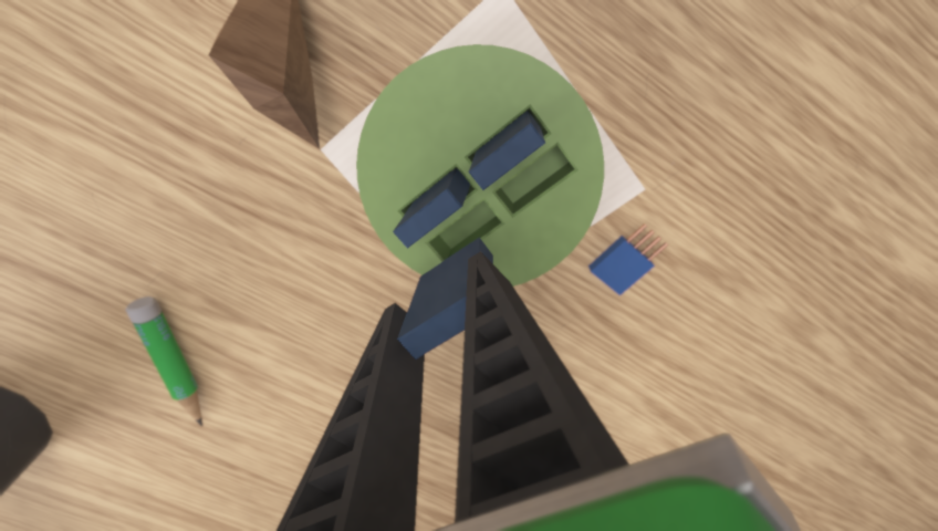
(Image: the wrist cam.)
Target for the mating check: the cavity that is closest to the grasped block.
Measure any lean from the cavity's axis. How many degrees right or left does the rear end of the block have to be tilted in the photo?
2° left.
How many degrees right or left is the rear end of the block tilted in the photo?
2° right.
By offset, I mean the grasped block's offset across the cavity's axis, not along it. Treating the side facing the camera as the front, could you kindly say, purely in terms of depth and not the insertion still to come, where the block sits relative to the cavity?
Behind it
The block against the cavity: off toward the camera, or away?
away
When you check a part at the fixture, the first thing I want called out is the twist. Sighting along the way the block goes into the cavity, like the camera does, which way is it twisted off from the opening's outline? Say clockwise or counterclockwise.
clockwise
